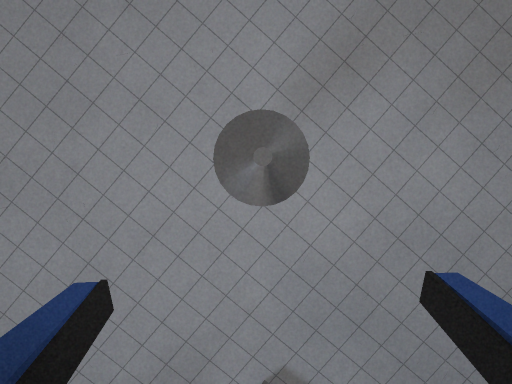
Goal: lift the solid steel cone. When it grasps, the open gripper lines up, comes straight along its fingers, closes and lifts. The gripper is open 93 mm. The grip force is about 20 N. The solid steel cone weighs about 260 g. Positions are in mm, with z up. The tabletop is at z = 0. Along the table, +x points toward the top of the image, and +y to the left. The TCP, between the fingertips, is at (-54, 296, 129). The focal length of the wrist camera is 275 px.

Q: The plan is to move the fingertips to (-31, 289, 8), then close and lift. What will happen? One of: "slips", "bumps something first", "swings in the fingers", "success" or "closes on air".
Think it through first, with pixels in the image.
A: Open fingertips: (204, 191) and (330, 189)
Their height above the table: 8 mm
Way in: clear.
The fingers overlap it by 2 mm from their tips.
They meet a corner or a slope.
That's too steep for friction to hold.
Answer: slips
